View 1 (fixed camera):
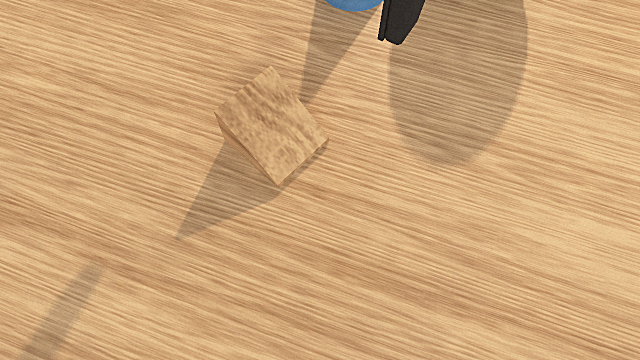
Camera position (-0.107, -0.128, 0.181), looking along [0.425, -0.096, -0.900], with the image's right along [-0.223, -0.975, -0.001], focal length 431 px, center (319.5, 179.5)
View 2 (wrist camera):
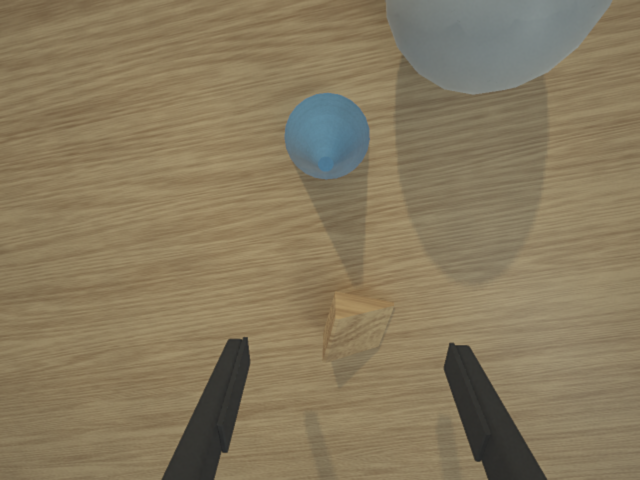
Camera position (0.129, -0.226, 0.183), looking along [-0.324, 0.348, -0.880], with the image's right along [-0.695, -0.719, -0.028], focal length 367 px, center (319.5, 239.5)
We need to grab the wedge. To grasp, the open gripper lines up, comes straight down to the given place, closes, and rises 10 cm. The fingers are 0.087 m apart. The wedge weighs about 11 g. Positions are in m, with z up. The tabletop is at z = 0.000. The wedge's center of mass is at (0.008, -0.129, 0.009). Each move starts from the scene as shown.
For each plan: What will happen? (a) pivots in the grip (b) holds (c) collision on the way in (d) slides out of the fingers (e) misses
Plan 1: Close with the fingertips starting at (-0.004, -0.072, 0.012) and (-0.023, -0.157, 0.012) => d
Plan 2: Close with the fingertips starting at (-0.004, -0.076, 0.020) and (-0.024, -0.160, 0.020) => e
